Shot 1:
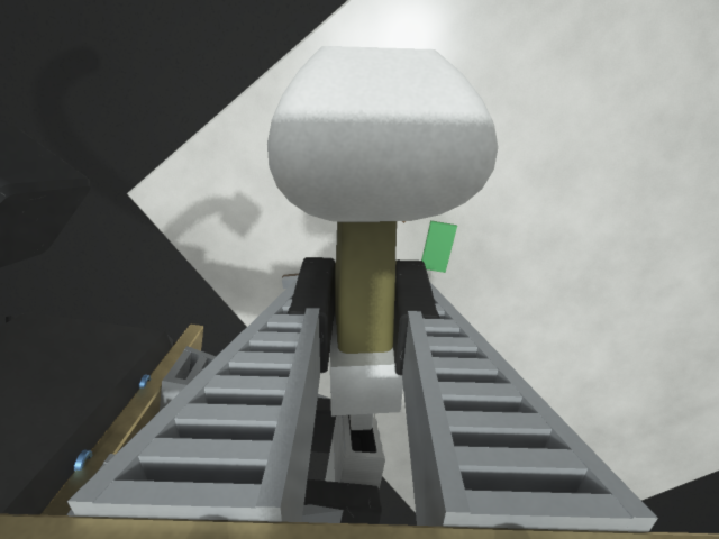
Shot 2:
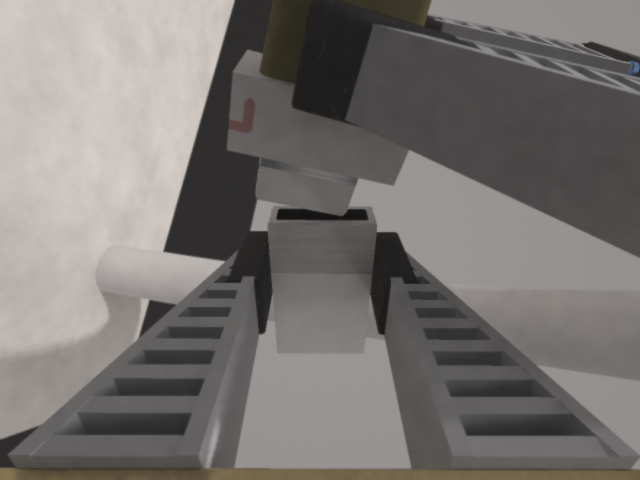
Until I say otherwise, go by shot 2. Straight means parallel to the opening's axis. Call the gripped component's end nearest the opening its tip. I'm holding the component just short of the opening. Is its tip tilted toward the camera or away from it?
Away from the camera.

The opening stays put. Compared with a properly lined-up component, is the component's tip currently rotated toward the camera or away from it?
The tip is rotated 9° away from the camera.

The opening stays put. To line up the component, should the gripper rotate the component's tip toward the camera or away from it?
Rotate the tip 9° toward the camera.

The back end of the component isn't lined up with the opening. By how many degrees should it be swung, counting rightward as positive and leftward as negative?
-13°

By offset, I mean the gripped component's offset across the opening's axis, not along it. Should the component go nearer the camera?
No

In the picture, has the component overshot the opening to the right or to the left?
It has overshot to the left.

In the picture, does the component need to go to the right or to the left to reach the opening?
It needs to go to the right.

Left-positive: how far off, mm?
5.7 mm

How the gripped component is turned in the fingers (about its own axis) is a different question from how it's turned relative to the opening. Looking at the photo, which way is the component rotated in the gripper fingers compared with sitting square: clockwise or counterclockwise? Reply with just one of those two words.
counterclockwise

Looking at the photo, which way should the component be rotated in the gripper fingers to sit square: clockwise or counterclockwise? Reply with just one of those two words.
clockwise
